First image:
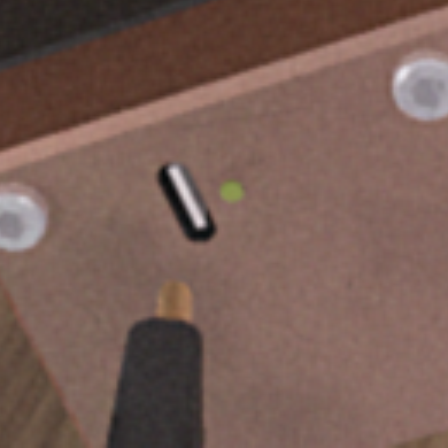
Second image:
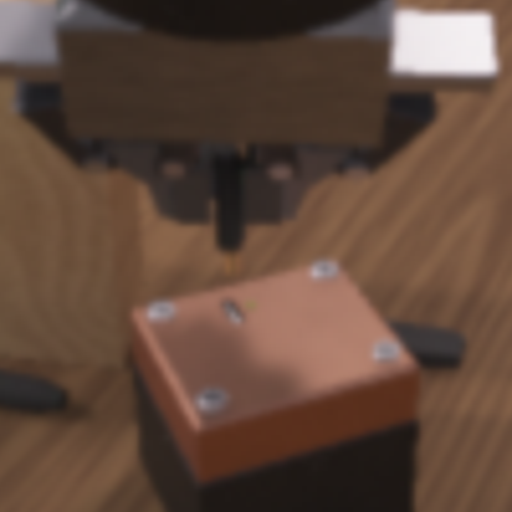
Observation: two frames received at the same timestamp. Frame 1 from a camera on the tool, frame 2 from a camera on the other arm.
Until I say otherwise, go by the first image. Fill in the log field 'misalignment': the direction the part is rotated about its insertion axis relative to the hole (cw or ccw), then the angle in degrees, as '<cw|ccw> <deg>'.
cw 22
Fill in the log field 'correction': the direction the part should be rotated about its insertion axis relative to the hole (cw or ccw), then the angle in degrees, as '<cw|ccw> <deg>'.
ccw 22
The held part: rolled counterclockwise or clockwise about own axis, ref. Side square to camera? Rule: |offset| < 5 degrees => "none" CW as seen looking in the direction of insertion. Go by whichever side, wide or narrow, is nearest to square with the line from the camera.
Counterclockwise
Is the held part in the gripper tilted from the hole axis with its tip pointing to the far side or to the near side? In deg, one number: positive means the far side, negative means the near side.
+2
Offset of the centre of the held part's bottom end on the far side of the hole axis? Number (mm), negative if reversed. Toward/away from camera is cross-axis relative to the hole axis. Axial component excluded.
+0.9
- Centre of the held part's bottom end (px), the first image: [176, 322]
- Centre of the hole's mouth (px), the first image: [186, 203]
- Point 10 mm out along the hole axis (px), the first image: [177, 283]
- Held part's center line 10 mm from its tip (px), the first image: [161, 416]
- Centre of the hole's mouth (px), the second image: [232, 311]
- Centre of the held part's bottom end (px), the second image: [232, 265]
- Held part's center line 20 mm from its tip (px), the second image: [228, 185]
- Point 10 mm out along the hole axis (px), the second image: [231, 274]
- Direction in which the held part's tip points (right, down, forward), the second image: [0.00, 0.86, 0.50]
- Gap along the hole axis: 13.2 mm
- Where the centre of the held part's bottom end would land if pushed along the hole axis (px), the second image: [233, 313]
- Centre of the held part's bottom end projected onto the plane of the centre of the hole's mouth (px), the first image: [188, 212]
